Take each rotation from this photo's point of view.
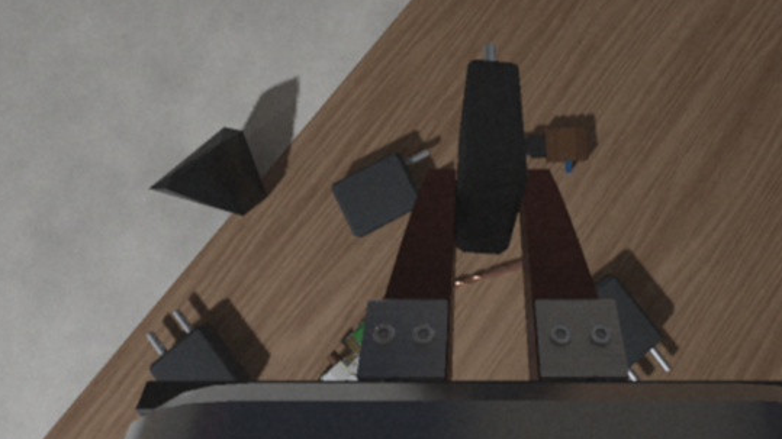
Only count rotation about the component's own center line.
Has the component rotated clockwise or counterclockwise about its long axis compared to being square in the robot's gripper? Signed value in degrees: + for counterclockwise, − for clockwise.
-6
